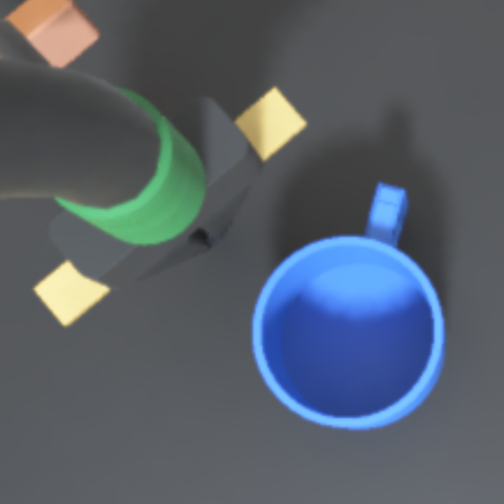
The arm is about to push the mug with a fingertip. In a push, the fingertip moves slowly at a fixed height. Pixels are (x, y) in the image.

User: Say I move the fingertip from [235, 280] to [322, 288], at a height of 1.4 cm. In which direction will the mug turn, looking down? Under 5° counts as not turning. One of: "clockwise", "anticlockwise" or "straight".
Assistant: clockwise
